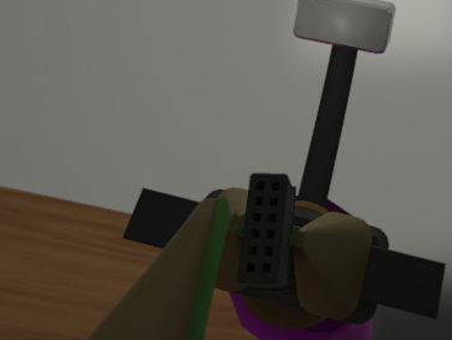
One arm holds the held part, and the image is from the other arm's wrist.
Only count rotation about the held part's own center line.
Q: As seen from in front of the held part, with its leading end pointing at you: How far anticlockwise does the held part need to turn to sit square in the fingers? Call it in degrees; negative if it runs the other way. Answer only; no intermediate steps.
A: -11

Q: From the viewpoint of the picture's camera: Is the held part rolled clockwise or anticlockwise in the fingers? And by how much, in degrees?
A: 11° anticlockwise
